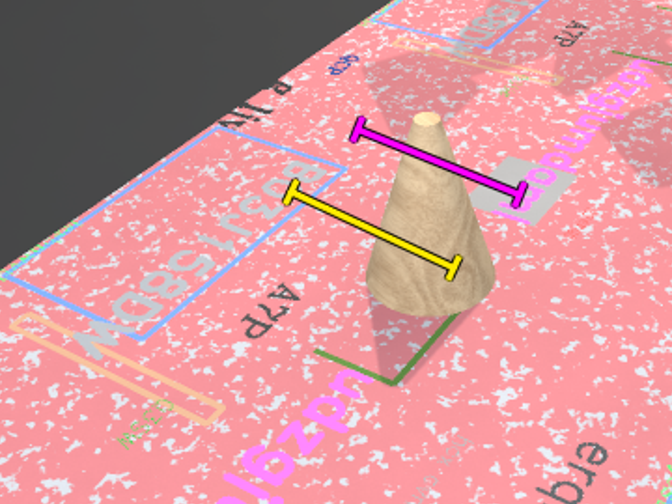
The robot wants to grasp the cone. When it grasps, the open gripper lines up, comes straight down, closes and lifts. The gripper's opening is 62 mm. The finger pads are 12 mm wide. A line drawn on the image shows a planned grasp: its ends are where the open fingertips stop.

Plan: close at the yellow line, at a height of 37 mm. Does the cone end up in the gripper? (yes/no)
no
